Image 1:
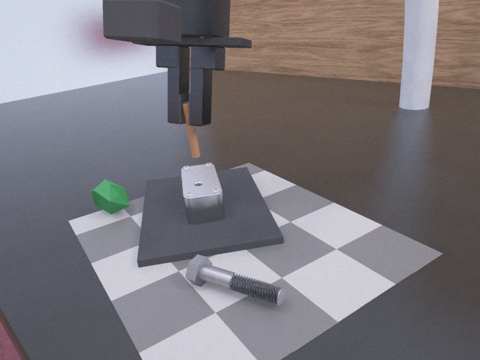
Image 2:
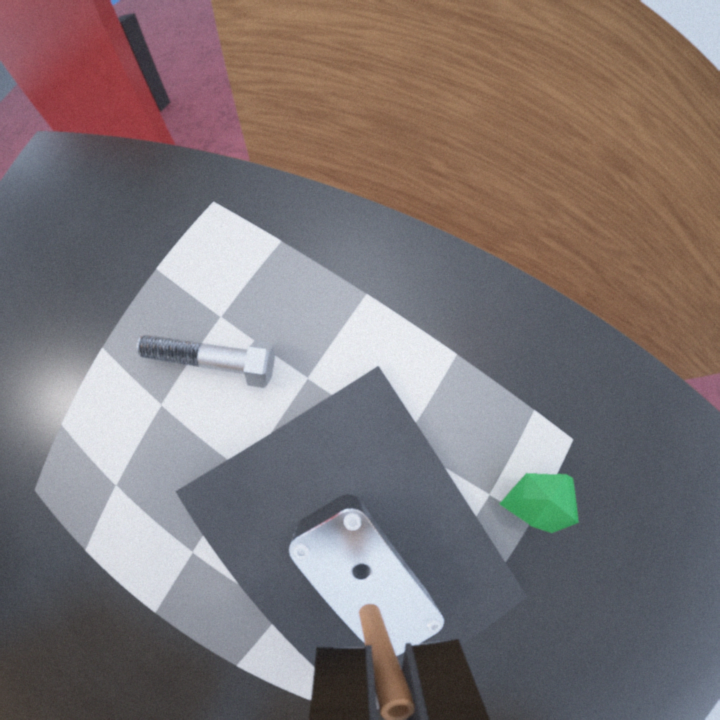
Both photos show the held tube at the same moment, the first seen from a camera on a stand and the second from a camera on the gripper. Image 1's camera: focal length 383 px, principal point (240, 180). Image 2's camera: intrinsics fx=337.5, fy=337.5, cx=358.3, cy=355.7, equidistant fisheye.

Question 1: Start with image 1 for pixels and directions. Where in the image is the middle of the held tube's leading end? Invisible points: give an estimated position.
(196, 156)
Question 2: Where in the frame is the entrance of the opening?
(198, 184)
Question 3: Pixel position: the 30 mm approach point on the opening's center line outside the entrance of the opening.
(194, 153)
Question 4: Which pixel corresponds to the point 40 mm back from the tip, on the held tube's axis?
(188, 113)
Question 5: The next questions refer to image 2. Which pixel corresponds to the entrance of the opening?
(361, 572)
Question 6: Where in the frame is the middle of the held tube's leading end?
(369, 612)
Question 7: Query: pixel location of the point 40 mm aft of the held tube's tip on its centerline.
(390, 686)
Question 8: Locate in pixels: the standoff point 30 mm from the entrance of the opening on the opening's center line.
(369, 610)
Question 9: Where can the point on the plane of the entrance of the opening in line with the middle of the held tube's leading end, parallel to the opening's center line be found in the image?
(362, 578)
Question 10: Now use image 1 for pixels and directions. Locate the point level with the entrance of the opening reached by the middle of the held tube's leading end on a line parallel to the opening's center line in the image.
(199, 182)
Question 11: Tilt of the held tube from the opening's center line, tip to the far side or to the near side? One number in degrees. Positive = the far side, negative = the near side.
3
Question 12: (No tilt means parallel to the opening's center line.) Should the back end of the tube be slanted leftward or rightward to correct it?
It should be slanted rightward.
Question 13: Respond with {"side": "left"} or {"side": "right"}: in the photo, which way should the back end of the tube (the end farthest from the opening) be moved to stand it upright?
{"side": "right"}
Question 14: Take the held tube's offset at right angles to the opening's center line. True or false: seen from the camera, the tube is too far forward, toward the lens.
False
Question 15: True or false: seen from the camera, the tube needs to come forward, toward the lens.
True
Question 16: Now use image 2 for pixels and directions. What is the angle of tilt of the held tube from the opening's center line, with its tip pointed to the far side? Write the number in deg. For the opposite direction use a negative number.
4
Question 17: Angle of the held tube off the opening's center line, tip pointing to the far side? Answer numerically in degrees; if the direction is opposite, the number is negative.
4
